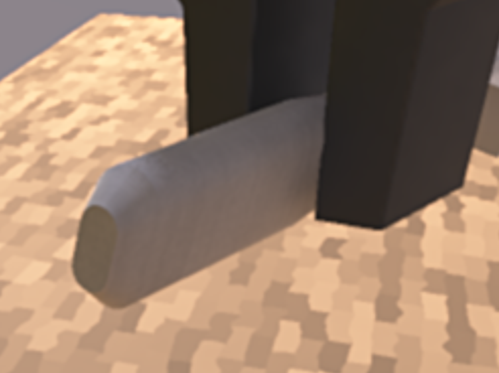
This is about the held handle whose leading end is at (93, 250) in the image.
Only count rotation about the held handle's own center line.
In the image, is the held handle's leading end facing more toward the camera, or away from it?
Toward
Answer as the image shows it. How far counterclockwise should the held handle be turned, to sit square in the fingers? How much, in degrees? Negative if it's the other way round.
16
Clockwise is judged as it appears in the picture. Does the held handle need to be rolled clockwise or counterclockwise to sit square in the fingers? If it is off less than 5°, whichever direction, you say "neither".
Counterclockwise
